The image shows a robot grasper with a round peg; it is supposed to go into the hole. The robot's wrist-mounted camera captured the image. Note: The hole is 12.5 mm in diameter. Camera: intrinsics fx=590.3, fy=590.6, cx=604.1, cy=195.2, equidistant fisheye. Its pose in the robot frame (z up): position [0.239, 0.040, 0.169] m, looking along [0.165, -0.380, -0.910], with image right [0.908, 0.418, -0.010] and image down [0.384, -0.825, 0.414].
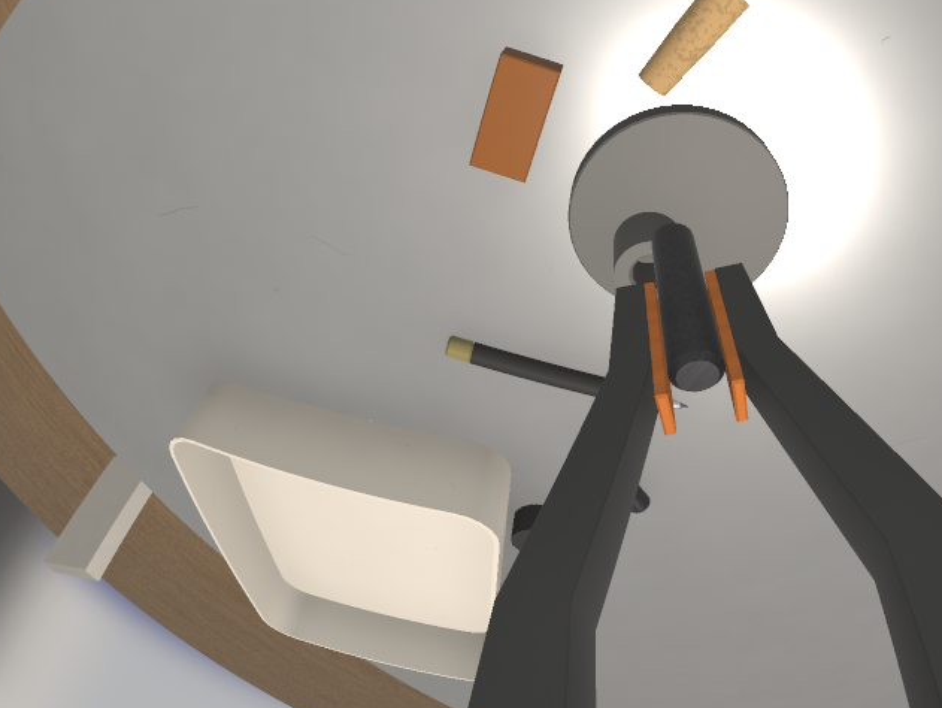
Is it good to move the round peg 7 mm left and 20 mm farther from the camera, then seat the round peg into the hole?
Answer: No. Tilt the round peg's tail end 2° closer to the camera, pivoting on its tip. Then make that move, and slide it straight in.

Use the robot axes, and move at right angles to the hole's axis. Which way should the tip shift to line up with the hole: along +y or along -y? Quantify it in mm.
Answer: -y, 21 mm

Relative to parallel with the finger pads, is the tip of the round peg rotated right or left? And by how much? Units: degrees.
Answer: 0°

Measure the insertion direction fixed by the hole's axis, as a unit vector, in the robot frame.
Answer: [0.00, 0.00, -1.00]

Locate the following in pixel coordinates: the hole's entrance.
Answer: (651, 274)

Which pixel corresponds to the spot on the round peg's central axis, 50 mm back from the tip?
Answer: (695, 362)

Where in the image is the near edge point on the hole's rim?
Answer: (649, 257)

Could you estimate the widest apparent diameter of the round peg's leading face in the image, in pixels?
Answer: 32 px

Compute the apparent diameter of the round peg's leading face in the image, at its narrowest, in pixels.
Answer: 27 px

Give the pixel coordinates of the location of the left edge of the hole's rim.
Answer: (632, 277)

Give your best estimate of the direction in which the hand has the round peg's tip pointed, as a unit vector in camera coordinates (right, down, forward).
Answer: [0.00, -0.45, 0.89]

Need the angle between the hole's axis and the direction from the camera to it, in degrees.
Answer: 32°

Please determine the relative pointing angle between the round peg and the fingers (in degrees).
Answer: 0°

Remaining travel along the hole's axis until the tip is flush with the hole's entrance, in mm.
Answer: 14 mm

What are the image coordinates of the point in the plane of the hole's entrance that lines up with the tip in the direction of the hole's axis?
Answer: (667, 215)

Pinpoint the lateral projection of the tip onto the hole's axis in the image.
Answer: (654, 300)
